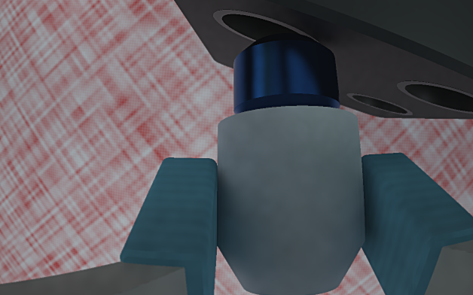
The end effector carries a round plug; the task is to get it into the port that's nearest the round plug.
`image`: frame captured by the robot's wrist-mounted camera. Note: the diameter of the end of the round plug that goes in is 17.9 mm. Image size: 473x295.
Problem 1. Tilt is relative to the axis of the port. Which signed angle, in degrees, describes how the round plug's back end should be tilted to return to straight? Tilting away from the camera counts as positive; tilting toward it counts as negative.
+17°
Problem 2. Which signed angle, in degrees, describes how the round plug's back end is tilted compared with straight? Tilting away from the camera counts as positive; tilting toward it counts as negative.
-17°
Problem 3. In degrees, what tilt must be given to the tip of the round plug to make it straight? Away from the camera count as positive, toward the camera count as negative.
-17°
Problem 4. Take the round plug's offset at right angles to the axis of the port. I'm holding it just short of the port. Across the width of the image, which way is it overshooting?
To the right.
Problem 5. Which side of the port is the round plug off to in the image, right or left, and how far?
Right, 3.7 mm
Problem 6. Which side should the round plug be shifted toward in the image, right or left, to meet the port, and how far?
Left, 3.7 mm
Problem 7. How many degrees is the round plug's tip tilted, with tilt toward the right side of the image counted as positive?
-19°
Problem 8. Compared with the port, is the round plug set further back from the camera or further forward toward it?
Further forward
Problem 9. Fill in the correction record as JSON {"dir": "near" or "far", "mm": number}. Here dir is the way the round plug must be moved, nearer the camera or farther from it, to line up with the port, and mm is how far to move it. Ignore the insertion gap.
{"dir": "far", "mm": 3.7}
